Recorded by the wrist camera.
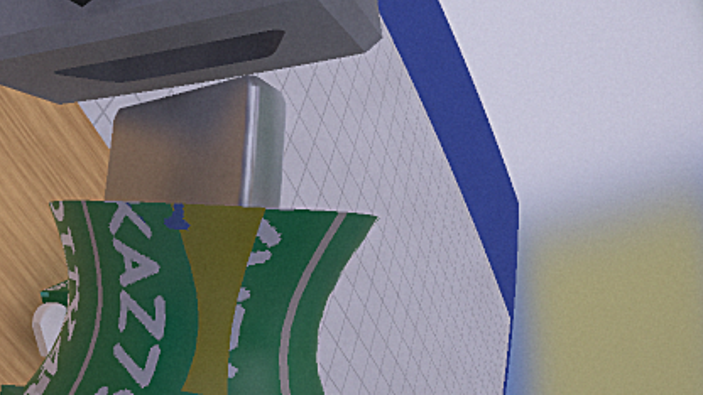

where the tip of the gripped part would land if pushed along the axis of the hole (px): (201, 58)
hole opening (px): (175, 62)
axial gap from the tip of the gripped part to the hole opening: 4.8 mm

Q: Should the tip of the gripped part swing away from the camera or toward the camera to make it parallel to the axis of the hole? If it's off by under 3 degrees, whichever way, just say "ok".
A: ok
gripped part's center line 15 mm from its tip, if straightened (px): (207, 241)

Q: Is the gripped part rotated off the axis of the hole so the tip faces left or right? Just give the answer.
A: right

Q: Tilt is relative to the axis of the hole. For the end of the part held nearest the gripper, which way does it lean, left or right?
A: left

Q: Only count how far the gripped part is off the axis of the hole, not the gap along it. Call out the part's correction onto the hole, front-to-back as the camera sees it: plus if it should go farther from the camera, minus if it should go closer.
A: +1.1 mm

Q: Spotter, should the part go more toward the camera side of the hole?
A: No
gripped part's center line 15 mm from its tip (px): (189, 241)
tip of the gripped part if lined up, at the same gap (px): (176, 104)

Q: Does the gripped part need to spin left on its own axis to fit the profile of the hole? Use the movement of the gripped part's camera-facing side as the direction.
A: no
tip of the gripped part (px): (203, 101)
